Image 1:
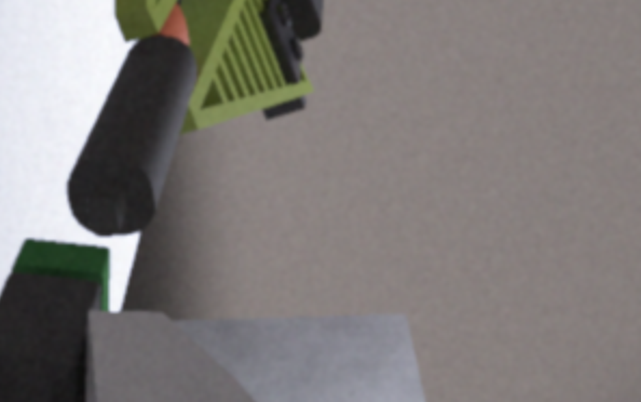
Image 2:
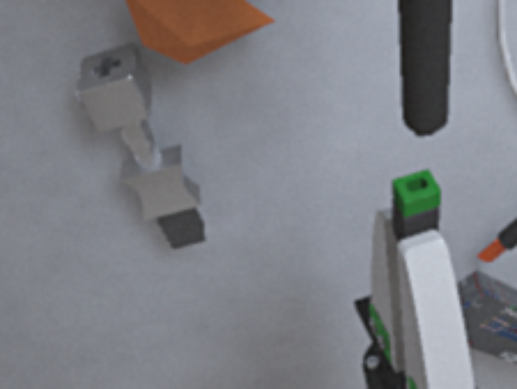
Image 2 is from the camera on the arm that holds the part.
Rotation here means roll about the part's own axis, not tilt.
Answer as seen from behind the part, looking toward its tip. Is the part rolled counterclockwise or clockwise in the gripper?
Counterclockwise

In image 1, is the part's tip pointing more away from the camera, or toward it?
Toward

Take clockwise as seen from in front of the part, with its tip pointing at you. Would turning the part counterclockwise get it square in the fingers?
Yes

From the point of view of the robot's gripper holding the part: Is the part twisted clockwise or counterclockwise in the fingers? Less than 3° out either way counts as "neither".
Counterclockwise

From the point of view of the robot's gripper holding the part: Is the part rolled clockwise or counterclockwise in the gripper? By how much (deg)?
14° counterclockwise
